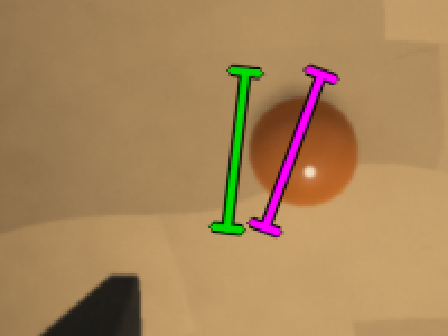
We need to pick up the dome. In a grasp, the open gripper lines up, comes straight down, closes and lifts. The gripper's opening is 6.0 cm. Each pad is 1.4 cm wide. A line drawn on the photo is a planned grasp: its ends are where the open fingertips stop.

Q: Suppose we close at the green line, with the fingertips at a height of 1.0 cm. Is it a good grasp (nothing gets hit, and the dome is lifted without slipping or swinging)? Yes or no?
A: No
